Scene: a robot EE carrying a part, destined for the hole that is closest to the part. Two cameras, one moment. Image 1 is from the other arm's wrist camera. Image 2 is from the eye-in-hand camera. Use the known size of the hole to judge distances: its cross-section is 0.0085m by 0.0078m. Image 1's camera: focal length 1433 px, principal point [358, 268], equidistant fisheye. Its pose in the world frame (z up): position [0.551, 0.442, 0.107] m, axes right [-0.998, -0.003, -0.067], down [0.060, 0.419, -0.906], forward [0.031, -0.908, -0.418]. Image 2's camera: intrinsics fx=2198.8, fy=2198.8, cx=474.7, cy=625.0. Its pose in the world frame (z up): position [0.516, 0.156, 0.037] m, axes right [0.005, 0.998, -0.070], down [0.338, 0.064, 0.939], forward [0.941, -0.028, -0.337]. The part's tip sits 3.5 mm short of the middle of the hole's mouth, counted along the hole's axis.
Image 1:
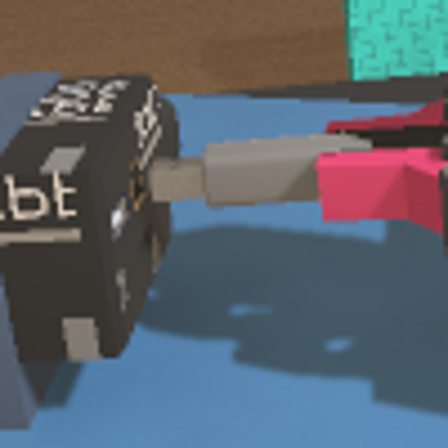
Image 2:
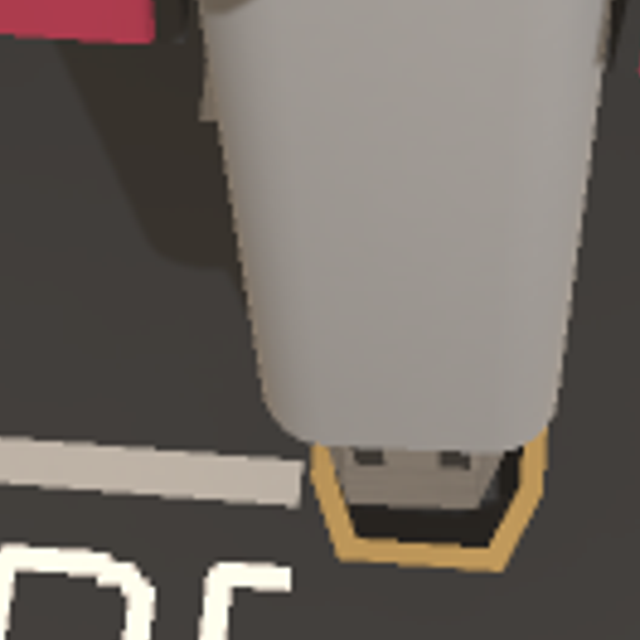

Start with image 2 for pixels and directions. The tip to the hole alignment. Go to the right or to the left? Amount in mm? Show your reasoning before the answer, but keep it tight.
Tip at [416, 431], hole at [428, 464]
Gap along the axis ≈ 3.5 mm
Pushed straight in, it lands at [415, 463]
Its miss has a component of 13.2 px to the left
Scale that way ≈ 21.93 px/mm
Offset = 13.2 / 21.93 = 0.6 mm
=> Right, 0.6 mm

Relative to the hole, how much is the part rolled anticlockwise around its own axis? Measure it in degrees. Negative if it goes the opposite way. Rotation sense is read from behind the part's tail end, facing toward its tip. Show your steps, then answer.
Across its tip, its midline runs from [325, 427] to [506, 435]
Matched to the hole, that would run from [325, 425] to [506, 438]
So it's rolled about 2° anticlockwise
=> 2

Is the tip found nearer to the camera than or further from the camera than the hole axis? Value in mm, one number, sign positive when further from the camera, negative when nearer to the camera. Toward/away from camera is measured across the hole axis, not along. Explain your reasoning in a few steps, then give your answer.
Image 2: tip at [416, 431], hole at [428, 464]
Image 1: tip at [153, 180], hole at [137, 181]
Let g be the gap along the axis, d the offset away from image 2's camera, and s the offset to the right in image 2
s ≈ -0.6 mm
In image 2 it looks 1.4 mm out along the axis: 0.4 g + 0.92 d + 0.01 s = 1.4
In image 1 it looks 3.5 mm out along the axis: 0.98 g + 0.09 d - 0.2 s = 3.5
Solving: g = 3.4 mm, d = 0.0 mm
=> 0.0
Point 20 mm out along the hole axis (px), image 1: [226, 177]
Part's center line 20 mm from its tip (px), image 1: [242, 173]
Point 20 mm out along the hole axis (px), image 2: [437, 247]
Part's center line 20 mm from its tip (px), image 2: [414, 206]
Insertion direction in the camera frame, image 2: [-0.04, 0.34, 0.94]
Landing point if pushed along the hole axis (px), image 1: [137, 180]
